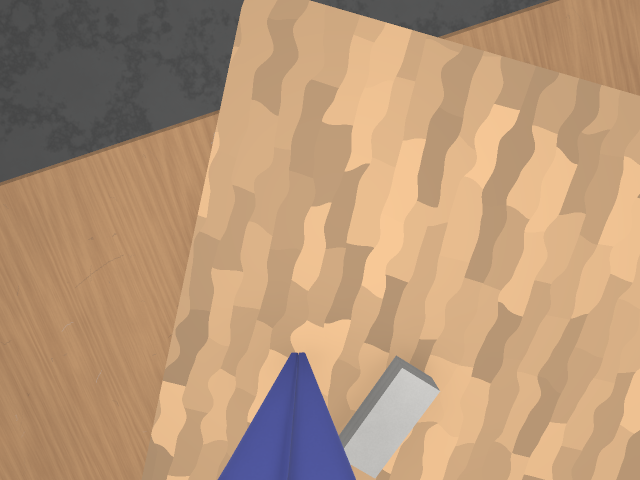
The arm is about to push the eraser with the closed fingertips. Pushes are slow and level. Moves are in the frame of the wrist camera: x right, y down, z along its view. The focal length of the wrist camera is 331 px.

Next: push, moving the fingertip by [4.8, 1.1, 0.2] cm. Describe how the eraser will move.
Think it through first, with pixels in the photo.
The push goes from [298, 362] to [402, 385].
In the photo, it goes mostly right.
The center of mass is at [385, 416].
The push's line passes above the center of mass.
Pushing right, above the center of mass, turns it clockwise.
Answer: It slides, and turns clockwise by about 30° (seen from above).

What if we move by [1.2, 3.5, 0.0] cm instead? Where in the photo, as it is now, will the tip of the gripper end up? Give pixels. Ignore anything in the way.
[324, 440]
